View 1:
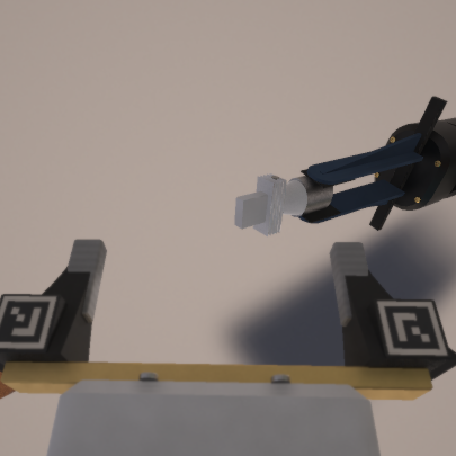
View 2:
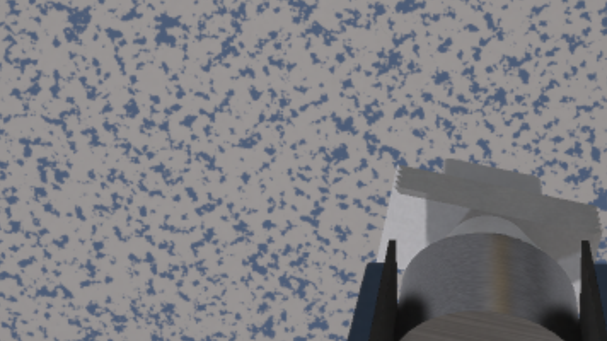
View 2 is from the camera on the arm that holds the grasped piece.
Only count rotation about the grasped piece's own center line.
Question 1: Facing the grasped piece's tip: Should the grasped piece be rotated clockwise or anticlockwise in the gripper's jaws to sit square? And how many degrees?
Clockwise, 12°

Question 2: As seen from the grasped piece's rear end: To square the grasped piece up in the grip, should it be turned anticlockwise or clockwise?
Anticlockwise

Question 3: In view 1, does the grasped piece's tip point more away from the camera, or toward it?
Toward

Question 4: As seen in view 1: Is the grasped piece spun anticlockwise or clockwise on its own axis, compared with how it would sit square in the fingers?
Anticlockwise
